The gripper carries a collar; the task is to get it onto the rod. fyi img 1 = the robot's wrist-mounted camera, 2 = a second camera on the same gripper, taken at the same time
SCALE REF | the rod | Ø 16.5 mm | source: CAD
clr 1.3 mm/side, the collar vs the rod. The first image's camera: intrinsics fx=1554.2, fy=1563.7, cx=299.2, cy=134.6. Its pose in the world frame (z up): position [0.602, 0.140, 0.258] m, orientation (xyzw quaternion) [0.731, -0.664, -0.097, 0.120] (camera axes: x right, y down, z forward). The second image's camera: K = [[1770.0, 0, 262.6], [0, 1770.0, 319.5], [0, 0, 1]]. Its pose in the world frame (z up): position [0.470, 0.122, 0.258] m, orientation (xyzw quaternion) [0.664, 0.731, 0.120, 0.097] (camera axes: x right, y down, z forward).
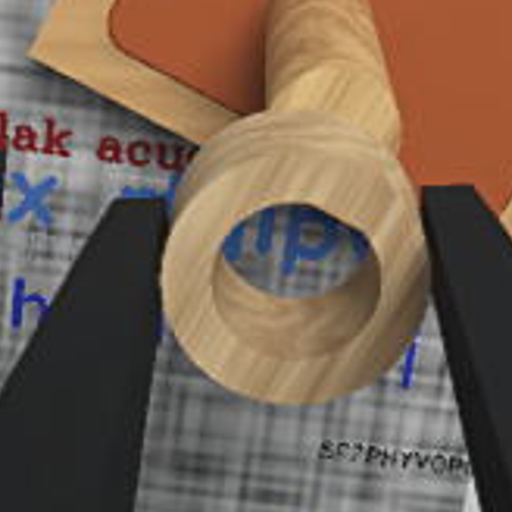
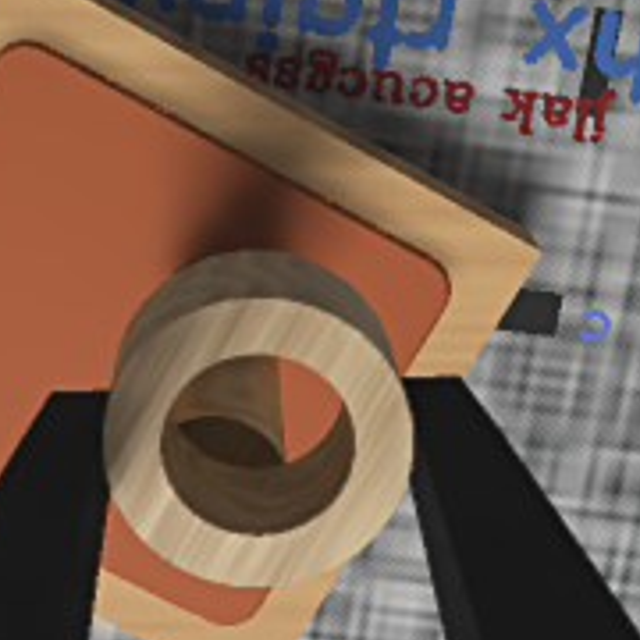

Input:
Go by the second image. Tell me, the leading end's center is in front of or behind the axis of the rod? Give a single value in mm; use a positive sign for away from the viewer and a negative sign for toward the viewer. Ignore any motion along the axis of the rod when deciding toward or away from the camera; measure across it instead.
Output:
-11.7
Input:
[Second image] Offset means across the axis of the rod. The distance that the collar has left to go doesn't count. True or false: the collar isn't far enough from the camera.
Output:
True
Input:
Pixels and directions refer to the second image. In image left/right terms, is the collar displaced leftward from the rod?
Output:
No
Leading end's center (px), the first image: (294, 226)
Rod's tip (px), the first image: (333, 133)
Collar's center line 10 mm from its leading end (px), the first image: (295, 257)
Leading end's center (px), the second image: (255, 385)
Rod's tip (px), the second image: (212, 486)
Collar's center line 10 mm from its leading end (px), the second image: (256, 419)
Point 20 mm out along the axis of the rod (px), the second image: (210, 566)
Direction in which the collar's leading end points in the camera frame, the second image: [-0.02, -0.30, 0.95]
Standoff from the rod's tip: 0.2 mm
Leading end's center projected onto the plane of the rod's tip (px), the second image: (255, 385)
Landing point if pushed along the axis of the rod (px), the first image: (294, 225)
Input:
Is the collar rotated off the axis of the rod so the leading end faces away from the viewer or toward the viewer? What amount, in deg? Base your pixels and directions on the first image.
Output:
0 deg
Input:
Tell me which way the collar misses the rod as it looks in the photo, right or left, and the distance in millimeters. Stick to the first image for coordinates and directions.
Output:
Left, 5.6 millimeters
